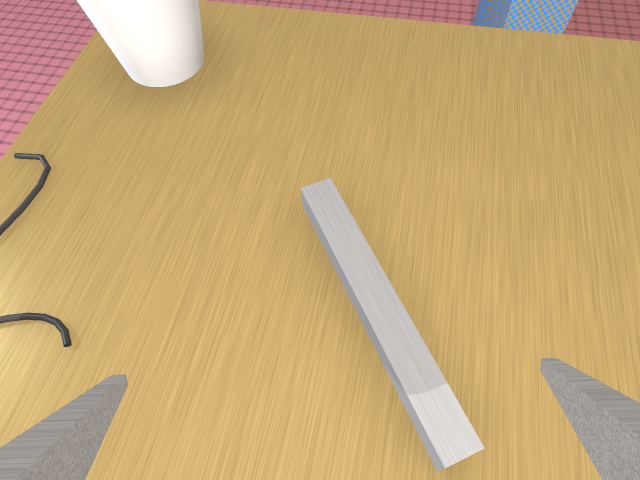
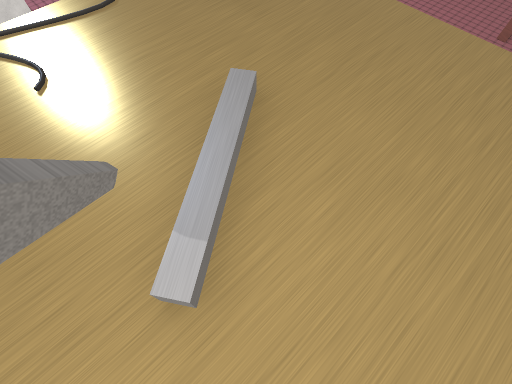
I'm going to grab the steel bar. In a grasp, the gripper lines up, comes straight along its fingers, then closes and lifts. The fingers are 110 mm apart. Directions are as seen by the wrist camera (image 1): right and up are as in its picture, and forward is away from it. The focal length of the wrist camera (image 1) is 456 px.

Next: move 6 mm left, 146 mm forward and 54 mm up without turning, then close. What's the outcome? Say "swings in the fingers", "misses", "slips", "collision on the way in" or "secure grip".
swings in the fingers
